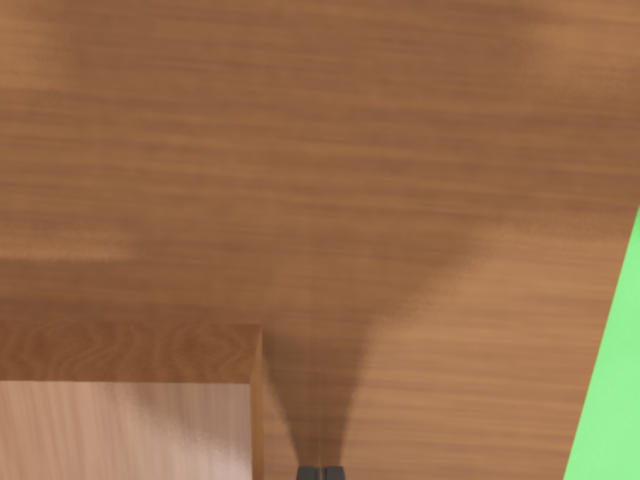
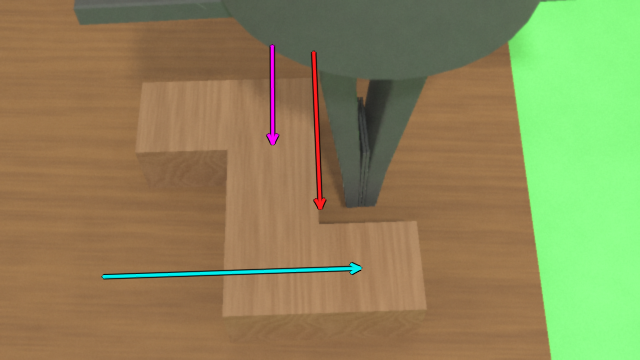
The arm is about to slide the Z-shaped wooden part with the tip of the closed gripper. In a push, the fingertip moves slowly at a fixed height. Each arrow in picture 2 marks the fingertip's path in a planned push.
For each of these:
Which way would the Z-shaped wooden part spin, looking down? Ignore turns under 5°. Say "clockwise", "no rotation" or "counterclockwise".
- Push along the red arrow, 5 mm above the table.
clockwise
